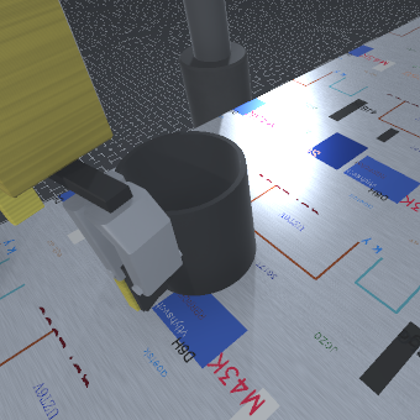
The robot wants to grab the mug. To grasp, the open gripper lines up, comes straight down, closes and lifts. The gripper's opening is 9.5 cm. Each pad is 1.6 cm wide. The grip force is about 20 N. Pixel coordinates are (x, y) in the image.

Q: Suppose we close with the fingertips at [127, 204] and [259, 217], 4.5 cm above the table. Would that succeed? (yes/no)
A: yes
